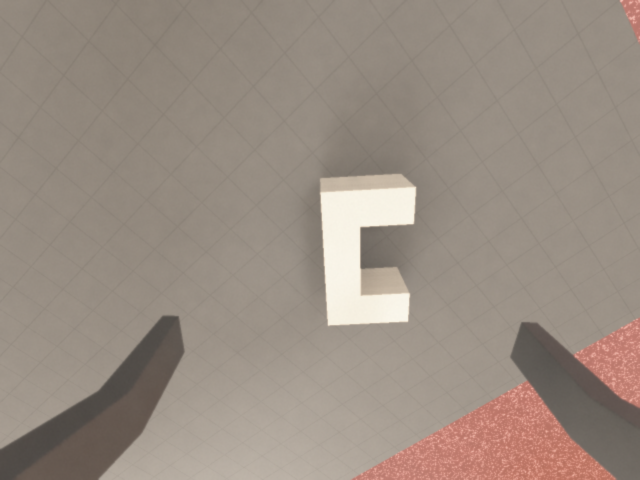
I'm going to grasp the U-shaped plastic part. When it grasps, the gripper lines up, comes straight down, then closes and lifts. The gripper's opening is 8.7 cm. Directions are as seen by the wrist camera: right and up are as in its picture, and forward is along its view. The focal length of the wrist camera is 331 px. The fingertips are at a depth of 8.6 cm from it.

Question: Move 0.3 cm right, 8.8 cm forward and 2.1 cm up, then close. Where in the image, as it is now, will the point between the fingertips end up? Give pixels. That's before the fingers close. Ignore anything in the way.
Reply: (341, 248)

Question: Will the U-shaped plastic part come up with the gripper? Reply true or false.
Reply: true

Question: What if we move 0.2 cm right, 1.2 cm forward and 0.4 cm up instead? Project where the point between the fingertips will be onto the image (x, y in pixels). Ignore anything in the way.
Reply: (352, 311)

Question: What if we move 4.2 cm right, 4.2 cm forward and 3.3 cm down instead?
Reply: (448, 389)

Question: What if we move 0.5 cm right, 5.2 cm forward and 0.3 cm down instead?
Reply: (350, 307)

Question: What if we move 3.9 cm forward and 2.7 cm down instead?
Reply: (340, 378)

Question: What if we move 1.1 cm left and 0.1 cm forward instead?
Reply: (307, 336)

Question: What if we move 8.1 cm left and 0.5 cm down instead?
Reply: (40, 357)

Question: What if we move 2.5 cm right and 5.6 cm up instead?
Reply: (444, 123)

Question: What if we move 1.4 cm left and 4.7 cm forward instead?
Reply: (305, 302)
